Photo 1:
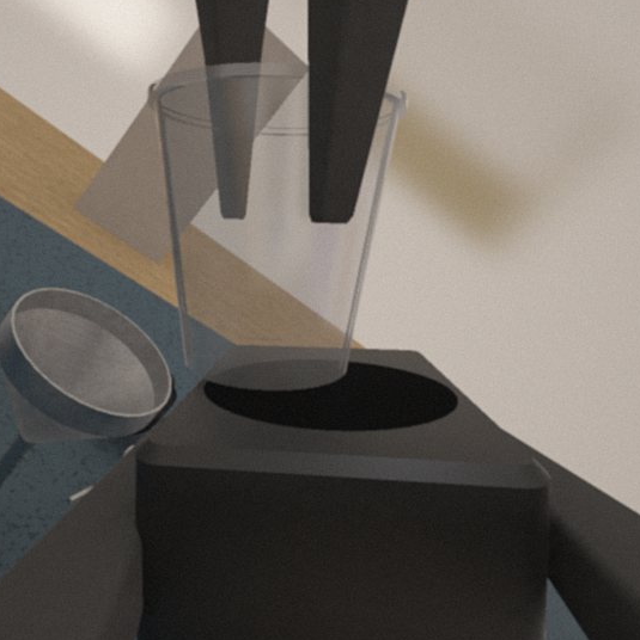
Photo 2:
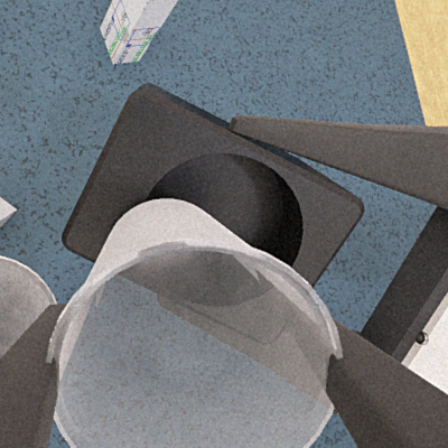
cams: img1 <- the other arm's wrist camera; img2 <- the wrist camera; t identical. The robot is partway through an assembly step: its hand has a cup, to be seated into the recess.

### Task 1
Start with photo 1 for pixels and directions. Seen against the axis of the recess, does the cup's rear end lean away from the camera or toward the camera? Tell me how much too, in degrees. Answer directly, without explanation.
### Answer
Toward, 4°
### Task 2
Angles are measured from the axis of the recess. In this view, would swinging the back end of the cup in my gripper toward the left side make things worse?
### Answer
No
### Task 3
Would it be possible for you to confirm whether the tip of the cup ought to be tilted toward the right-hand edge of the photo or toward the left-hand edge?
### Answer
It ought to be tilted toward the right-hand edge.
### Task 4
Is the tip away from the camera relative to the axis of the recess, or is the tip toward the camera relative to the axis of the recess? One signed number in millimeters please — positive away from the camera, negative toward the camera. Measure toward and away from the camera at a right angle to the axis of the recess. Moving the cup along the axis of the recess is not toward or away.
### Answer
13.1
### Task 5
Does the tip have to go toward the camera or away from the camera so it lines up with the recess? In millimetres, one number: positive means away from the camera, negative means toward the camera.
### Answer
-13.1
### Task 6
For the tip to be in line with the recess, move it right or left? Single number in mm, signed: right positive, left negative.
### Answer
14.1
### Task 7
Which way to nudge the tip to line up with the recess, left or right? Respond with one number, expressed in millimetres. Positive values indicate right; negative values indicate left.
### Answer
14.1
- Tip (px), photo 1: (265, 361)
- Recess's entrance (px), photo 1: (325, 386)
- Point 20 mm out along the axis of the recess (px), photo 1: (327, 295)
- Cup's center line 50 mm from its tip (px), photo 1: (274, 156)
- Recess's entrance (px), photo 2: (219, 233)
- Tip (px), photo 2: (165, 255)
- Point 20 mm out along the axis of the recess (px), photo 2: (228, 258)
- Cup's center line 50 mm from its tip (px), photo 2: (185, 345)
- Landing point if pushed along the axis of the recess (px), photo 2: (165, 253)
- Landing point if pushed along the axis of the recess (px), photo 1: (265, 370)
